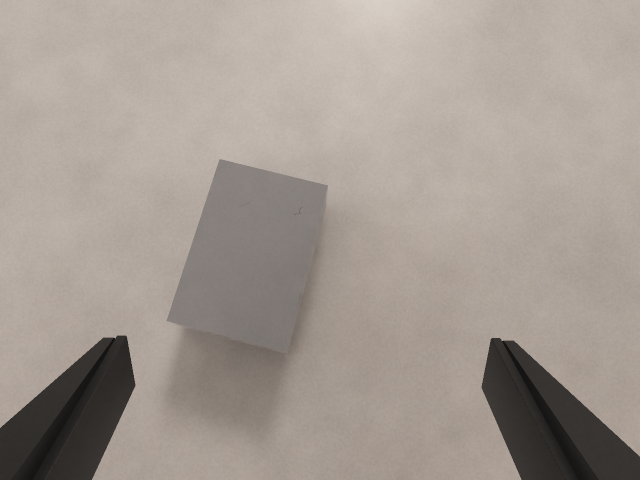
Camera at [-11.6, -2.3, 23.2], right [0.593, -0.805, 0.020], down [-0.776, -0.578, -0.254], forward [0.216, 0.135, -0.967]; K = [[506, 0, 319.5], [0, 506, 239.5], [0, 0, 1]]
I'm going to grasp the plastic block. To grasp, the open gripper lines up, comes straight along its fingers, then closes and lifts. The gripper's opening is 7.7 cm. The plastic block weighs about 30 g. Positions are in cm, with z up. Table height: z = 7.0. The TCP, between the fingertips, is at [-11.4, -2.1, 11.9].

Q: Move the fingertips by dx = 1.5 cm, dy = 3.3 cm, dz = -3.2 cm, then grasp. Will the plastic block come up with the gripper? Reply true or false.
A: true

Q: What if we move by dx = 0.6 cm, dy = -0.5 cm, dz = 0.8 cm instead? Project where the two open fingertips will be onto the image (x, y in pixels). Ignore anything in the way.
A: [154, 351] and [533, 353]

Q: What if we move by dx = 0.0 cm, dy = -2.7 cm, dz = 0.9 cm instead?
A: [220, 443] and [615, 444]

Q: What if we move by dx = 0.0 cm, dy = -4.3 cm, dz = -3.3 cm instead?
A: [294, 461] and [579, 461]

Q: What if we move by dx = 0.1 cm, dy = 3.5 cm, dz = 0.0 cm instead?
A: [19, 264] and [359, 267]

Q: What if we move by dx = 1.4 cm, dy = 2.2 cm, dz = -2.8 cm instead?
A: [141, 273] and [413, 276]
